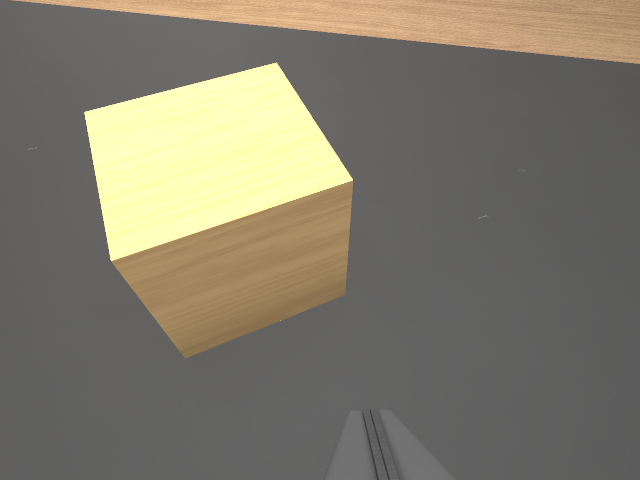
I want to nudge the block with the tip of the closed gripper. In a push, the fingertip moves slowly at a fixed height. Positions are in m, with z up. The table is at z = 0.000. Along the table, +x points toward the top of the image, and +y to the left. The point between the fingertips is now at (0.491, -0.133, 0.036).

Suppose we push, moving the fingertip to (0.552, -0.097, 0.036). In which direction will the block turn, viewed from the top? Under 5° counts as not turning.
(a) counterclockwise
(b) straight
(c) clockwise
b
